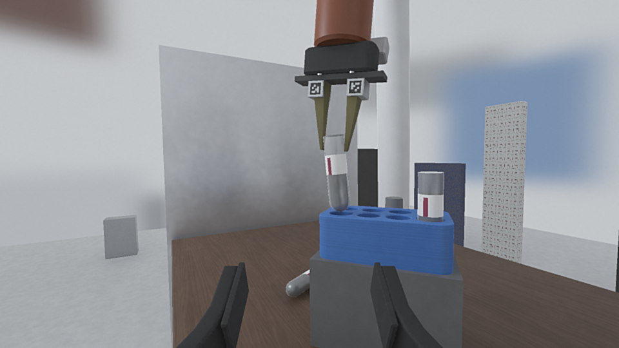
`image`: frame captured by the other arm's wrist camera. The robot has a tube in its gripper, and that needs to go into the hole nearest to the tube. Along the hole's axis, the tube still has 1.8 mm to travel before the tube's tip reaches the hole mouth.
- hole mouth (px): [341, 213]
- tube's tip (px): [340, 211]
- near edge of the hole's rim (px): [341, 215]
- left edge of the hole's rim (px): [330, 212]
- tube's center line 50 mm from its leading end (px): [336, 165]
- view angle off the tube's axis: 80°
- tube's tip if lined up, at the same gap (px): [341, 211]
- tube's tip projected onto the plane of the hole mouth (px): [340, 213]

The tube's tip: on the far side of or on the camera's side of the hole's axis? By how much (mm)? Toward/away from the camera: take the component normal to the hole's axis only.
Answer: Can't tell exactly from this view: probably between 5.0 mm to the camera's side and 17.0 mm to the far side. I'd look again from closer, or from another side.

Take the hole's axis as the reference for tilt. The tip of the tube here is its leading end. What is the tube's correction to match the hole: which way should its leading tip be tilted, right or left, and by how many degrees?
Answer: Left, 5 degrees

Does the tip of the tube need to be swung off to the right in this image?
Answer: No.
